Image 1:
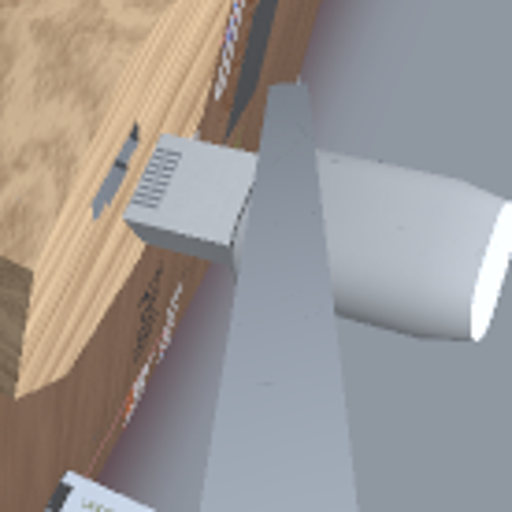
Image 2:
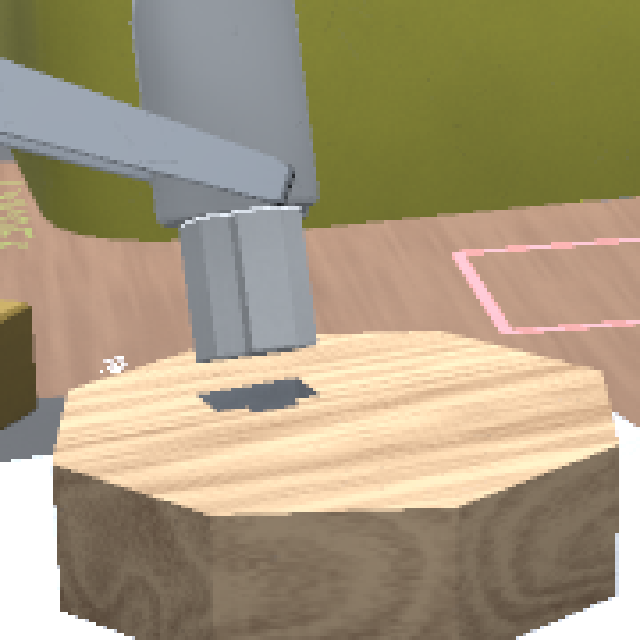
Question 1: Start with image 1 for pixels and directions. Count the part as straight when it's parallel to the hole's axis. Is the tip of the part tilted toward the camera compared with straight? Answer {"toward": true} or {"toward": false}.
{"toward": false}

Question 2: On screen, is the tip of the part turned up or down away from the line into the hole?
down
